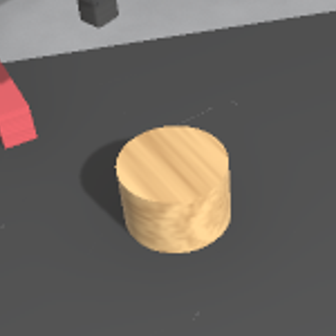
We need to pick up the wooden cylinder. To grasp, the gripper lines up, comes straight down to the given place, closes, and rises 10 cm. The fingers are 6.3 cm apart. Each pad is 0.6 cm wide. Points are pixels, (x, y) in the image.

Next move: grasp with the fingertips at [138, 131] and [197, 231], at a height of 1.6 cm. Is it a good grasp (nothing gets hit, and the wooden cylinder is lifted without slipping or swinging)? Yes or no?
Yes
